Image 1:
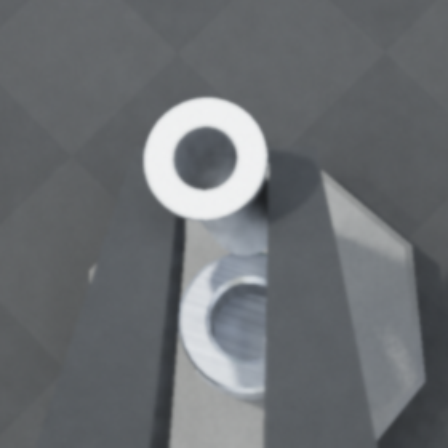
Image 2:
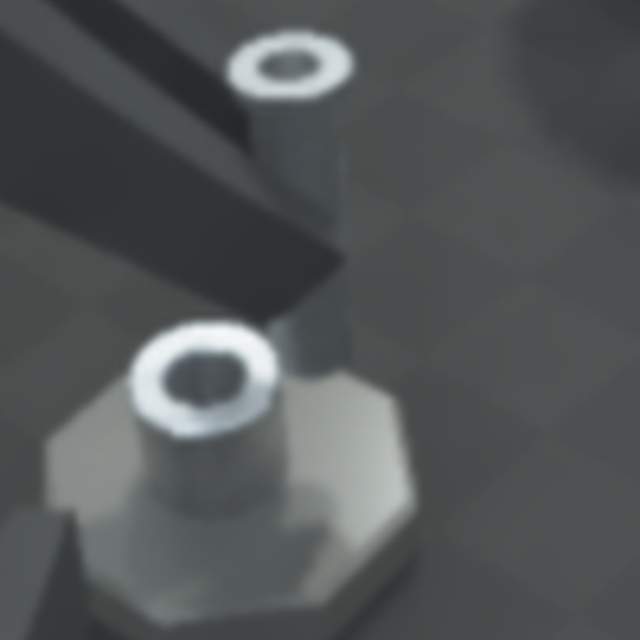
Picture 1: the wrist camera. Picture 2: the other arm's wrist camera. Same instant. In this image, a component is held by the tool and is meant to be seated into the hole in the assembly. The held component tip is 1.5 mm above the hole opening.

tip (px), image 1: (245, 218)
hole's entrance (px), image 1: (248, 320)
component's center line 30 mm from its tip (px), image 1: (208, 162)
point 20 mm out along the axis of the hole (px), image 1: (243, 298)
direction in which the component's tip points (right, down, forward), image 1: [0.09, 0.28, 0.96]
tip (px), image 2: (312, 354)
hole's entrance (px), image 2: (204, 375)
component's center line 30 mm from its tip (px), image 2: (290, 84)
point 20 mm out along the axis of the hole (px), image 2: (181, 214)
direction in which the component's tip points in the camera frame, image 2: [0.00, 0.79, 0.62]
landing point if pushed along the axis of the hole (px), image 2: (313, 366)
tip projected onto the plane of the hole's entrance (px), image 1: (246, 220)

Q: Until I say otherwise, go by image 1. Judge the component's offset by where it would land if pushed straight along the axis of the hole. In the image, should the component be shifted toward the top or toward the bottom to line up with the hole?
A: Toward the bottom

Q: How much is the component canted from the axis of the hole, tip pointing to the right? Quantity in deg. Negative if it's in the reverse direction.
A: 5.1
